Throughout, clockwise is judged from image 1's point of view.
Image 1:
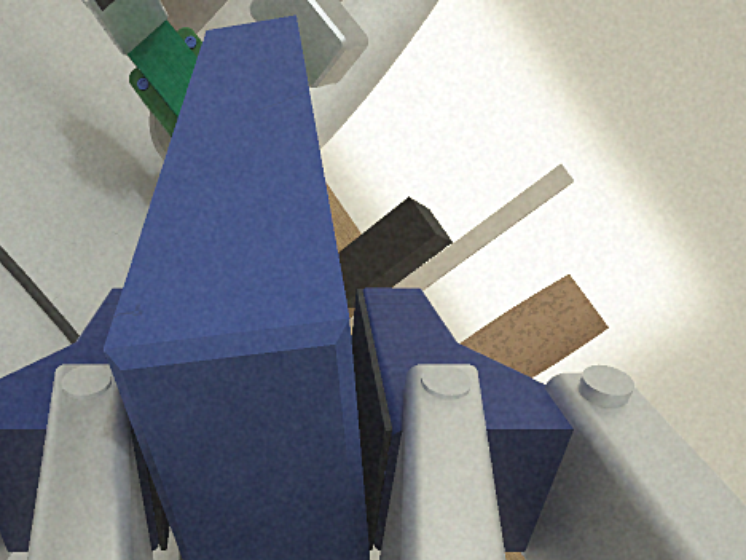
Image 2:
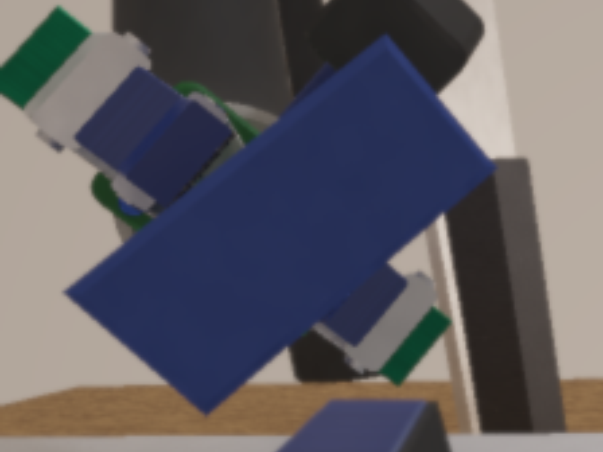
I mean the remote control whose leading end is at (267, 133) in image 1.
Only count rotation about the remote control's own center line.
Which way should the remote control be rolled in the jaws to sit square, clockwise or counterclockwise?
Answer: Clockwise
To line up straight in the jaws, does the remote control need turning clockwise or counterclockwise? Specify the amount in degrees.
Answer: Clockwise, 9°
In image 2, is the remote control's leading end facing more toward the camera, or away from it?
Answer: Toward
